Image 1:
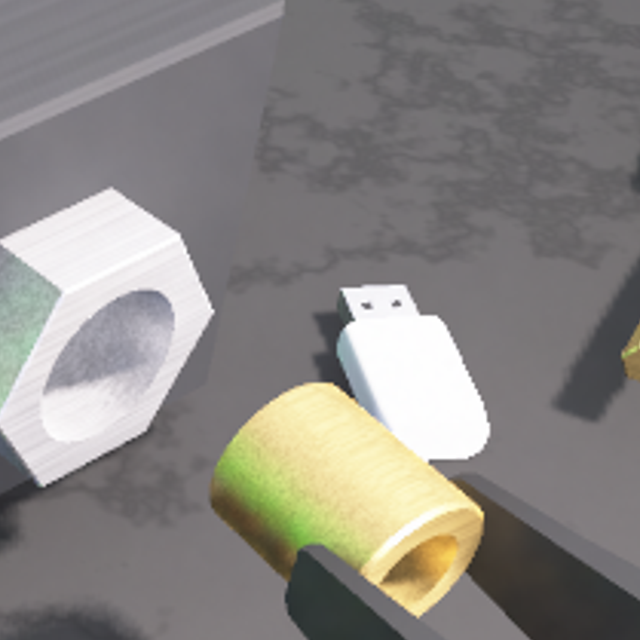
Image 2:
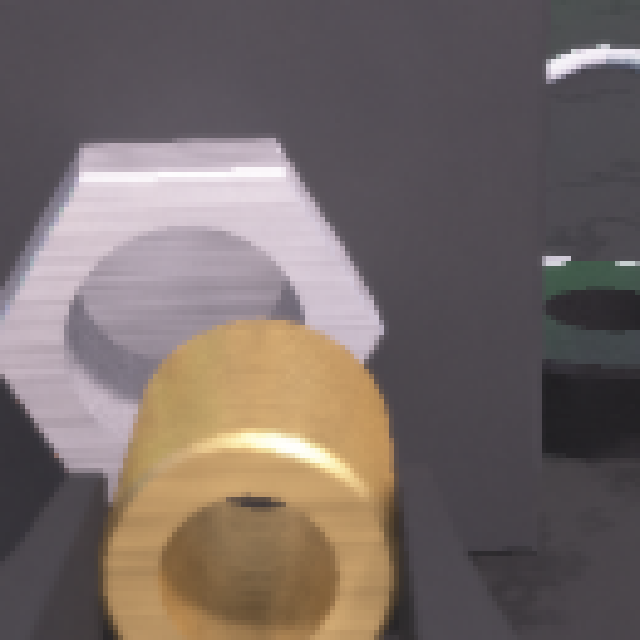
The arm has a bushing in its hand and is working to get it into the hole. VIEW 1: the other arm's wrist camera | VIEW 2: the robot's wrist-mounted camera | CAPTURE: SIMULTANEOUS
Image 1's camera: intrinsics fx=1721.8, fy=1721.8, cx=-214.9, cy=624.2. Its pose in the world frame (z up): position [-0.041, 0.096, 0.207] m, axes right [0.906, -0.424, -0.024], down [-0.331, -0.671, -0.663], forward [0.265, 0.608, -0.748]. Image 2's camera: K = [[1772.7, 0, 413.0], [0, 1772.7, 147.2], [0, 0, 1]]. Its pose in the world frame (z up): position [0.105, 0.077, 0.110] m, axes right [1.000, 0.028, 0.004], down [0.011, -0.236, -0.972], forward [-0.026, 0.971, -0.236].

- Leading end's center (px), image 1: (278, 453)
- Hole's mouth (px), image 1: (108, 367)
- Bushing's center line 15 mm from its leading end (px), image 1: (353, 521)
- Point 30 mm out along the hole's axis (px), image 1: (261, 485)
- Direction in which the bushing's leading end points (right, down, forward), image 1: [-0.49, -0.65, 0.58]
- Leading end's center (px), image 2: (262, 439)
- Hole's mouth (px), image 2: (186, 341)
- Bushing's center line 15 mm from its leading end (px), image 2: (255, 513)
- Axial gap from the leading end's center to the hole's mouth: 26.9 mm
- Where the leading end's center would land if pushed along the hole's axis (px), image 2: (246, 338)
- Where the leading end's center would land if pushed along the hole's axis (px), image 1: (140, 350)

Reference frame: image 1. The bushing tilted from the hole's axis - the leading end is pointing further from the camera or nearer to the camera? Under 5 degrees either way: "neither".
neither

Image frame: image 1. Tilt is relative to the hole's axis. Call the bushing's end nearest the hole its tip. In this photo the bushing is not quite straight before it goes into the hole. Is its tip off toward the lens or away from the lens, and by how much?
Away from the lens, 3.8°

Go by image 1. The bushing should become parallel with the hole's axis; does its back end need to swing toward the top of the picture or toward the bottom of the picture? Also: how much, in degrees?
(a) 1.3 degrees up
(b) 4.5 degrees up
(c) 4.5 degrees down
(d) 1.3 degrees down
b

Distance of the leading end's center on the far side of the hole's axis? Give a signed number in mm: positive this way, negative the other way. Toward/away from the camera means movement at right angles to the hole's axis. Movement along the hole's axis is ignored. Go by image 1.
+4.1

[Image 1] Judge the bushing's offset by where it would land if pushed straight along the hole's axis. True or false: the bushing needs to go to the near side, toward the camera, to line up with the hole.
True

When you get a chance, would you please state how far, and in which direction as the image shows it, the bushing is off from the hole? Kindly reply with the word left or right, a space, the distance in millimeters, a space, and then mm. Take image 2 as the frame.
right 6.1 mm
